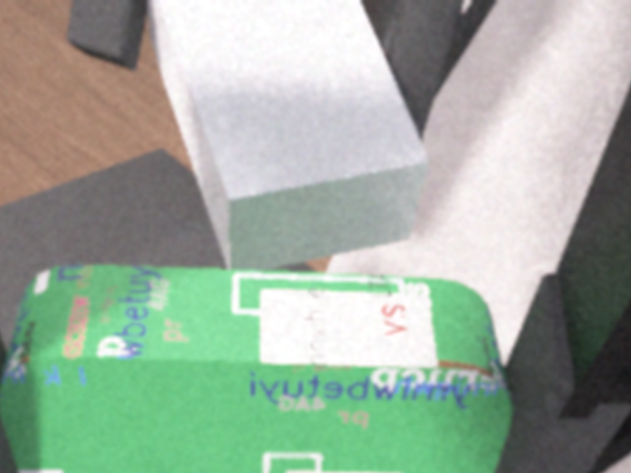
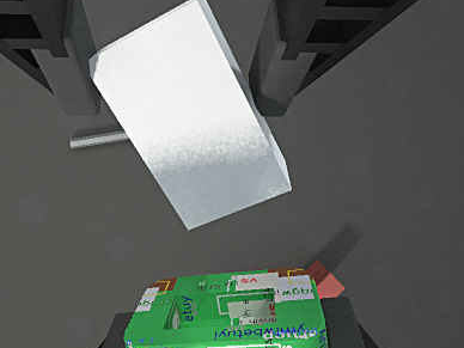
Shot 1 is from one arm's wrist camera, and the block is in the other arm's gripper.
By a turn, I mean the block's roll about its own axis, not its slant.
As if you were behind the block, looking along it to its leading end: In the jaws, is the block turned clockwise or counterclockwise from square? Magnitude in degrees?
Clockwise, 9 degrees

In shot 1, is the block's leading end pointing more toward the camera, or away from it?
Toward
